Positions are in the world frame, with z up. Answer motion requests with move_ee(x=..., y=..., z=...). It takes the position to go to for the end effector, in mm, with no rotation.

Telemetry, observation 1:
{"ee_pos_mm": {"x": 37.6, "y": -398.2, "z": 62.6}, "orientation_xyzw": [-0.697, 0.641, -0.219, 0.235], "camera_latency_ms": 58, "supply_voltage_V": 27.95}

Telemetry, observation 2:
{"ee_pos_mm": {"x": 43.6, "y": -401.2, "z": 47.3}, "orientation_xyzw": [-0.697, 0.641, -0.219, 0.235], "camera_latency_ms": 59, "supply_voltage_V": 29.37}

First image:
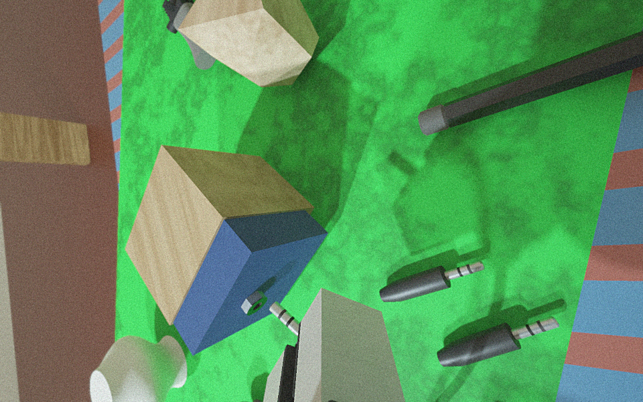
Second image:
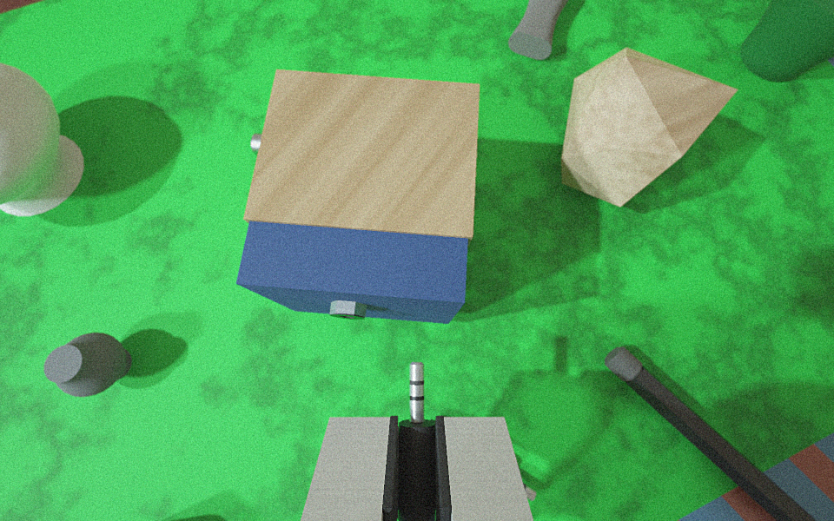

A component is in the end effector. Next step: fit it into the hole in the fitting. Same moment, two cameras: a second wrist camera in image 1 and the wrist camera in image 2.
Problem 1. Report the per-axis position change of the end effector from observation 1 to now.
{"x": 6.0, "y": -3.0, "z": -15.3}

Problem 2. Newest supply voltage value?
29.37 V
